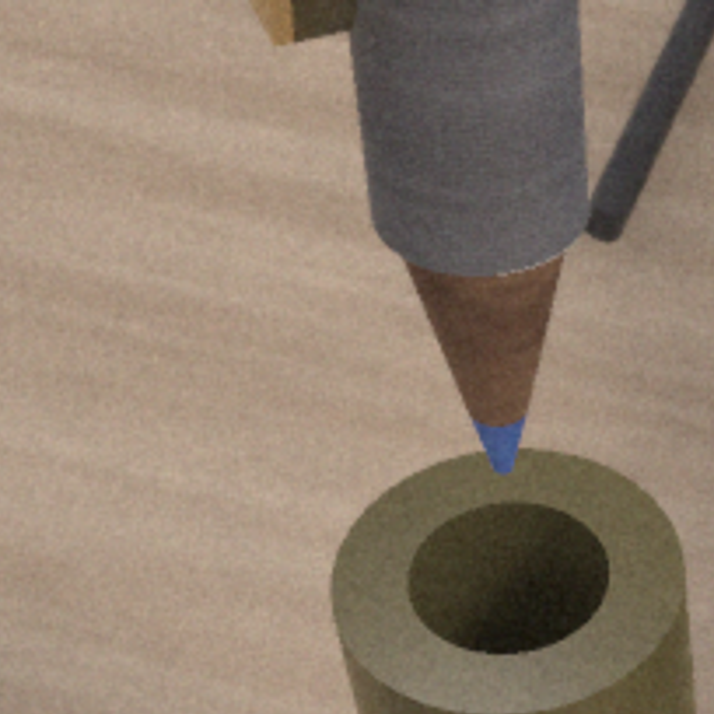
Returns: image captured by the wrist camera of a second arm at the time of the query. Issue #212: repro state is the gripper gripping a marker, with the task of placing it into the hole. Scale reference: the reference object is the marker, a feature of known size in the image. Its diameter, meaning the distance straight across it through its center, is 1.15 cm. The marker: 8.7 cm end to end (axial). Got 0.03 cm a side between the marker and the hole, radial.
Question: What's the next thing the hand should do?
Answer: Tilt the marker's back end 3 degrees left and 6 degrees toward the camera, pivoting on its leading end. Move the marker 0.7 mm left and 2.1 mm toward the camera. Then push it straight in.
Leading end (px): (503, 467)
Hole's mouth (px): (508, 576)
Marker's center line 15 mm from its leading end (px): (484, 255)
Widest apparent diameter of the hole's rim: 203 px
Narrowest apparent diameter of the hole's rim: 151 px
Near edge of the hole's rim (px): (520, 653)
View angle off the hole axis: 41 degrees
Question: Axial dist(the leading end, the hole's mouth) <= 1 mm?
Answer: No
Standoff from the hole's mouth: 7.2 mm
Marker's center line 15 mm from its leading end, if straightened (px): (473, 274)
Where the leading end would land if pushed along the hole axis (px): (515, 549)
